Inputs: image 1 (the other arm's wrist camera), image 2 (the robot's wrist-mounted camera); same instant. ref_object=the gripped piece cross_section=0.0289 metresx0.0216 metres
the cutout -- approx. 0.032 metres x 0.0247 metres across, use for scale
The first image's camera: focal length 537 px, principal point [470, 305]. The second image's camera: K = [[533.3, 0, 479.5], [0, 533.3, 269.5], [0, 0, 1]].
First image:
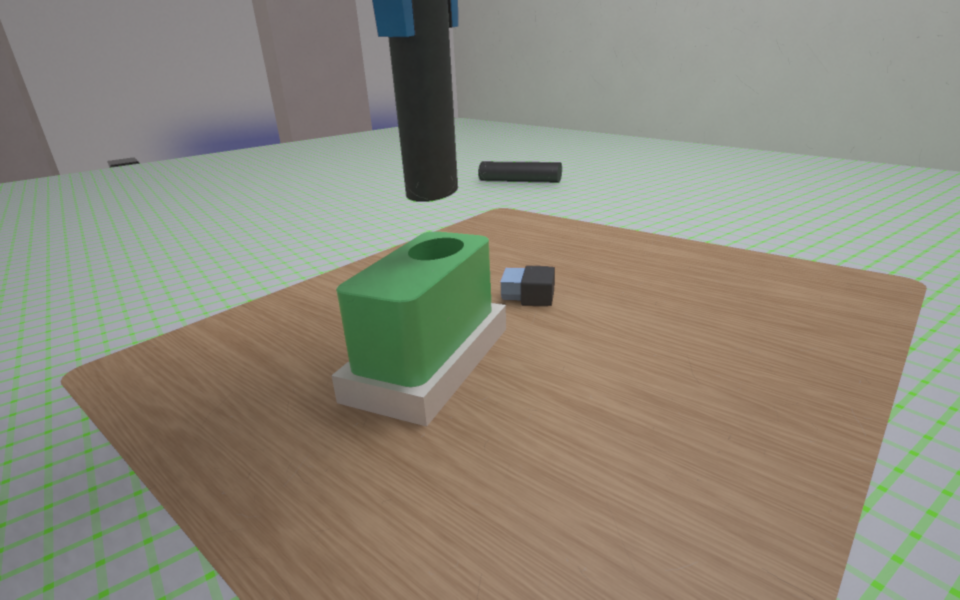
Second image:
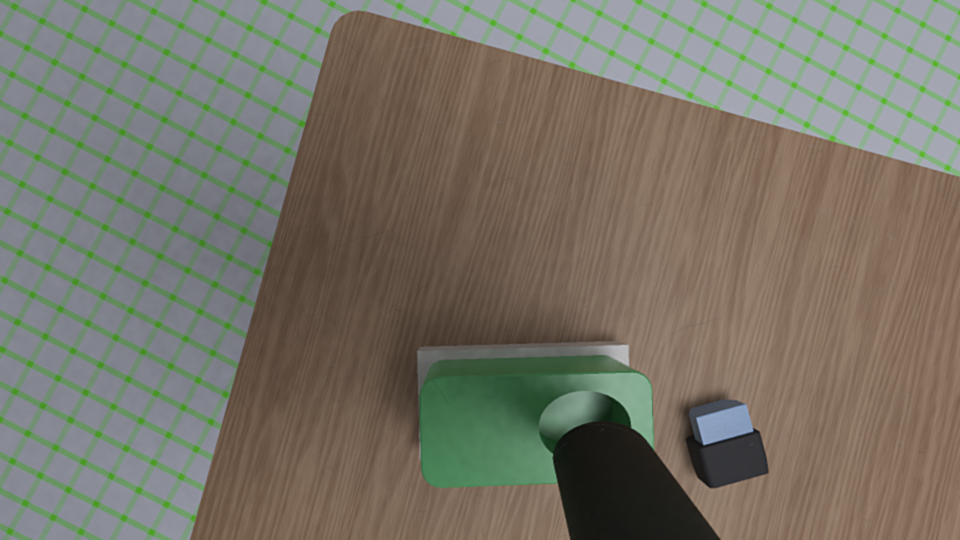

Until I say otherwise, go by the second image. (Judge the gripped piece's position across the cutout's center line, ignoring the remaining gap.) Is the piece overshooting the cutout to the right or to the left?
left
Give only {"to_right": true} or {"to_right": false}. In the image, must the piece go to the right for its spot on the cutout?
{"to_right": true}
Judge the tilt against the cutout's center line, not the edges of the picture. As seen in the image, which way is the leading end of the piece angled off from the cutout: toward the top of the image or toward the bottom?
top
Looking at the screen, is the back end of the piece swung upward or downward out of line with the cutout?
downward
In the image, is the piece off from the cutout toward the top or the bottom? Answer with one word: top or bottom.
bottom
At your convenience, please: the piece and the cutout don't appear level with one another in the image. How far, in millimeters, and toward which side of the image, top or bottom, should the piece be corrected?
Toward the top, 1.3 mm
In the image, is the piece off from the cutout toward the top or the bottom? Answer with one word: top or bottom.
bottom
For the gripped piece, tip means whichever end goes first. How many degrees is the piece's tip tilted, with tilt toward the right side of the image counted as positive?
4°
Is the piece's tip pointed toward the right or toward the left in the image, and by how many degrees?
Toward the right, 4°
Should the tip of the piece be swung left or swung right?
It should be swung left.
